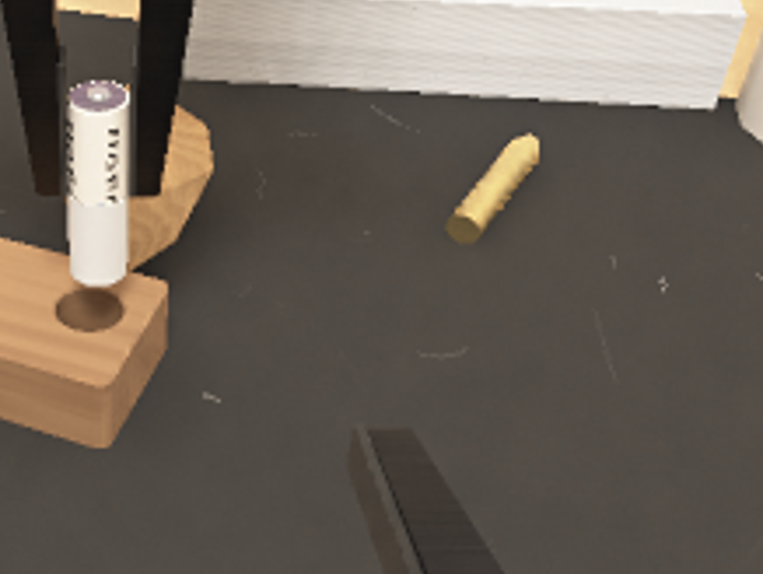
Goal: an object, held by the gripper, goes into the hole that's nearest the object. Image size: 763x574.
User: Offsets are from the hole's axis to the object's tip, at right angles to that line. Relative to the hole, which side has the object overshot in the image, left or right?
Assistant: Right
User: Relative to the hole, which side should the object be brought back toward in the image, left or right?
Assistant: Left
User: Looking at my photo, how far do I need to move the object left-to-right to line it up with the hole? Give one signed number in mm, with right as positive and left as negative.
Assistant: -2.1 mm
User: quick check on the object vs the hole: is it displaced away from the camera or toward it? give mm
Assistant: away from the camera, 3.3 mm
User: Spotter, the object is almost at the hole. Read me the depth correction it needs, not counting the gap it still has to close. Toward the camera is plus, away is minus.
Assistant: +3.3 mm
